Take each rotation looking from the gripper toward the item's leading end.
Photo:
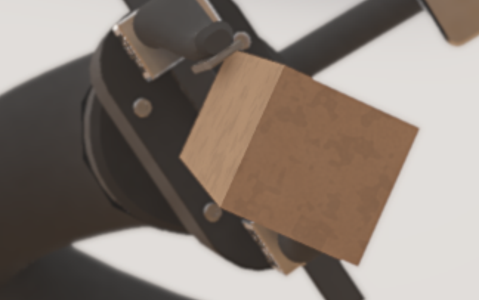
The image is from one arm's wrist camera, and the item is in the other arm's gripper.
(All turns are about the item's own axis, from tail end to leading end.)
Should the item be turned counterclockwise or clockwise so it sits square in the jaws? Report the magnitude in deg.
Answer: counterclockwise, 32°
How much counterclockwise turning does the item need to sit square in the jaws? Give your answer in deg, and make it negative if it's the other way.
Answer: 32
